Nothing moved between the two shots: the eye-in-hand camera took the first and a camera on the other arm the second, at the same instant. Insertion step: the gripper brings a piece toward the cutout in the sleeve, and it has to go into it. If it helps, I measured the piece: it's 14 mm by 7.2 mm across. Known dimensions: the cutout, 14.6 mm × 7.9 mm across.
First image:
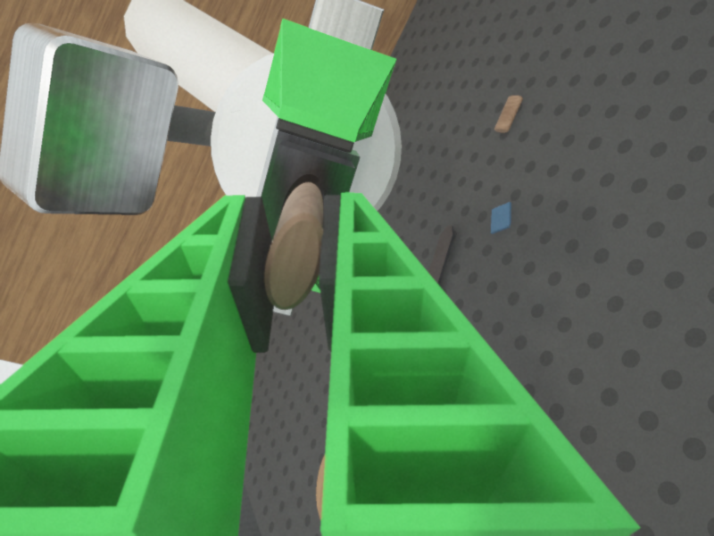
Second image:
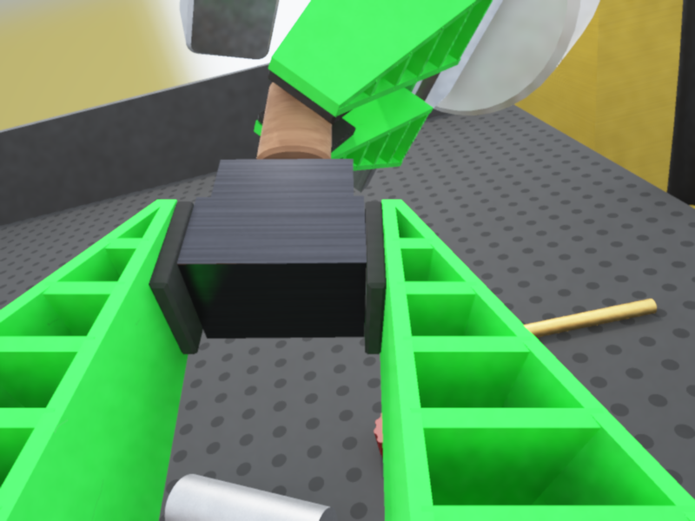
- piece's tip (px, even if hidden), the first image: [300, 219]
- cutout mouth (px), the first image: [302, 210]
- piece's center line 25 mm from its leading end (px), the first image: [294, 260]
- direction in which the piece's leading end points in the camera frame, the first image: [-0.08, -0.30, 0.95]
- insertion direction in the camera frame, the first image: [-0.08, -0.31, 0.95]
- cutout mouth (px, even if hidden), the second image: [291, 193]
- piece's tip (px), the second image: [293, 163]
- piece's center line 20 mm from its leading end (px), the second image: [299, 105]
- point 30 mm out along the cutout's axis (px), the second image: [300, 101]
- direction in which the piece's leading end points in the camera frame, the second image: [0.02, 0.75, -0.66]
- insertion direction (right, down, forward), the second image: [0.01, 0.75, -0.66]
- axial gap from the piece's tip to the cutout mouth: 0.85 cm
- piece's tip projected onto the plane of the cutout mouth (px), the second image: [290, 193]
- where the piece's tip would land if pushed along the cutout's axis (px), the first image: [302, 209]

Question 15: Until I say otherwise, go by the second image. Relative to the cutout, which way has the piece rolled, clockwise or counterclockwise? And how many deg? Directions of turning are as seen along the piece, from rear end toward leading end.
0.0°

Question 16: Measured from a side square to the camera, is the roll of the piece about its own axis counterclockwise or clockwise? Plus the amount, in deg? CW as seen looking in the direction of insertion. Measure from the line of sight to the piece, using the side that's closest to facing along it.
clockwise, 9.6°

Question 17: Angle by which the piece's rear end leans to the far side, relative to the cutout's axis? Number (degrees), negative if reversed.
0.0

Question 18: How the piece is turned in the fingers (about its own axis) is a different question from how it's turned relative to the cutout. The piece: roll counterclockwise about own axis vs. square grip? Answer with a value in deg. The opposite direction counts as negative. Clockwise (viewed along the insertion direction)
-18.9

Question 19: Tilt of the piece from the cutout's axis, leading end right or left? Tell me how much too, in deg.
right, 0.3°

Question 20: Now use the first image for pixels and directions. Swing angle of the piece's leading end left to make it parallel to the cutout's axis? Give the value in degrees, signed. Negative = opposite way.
0.0
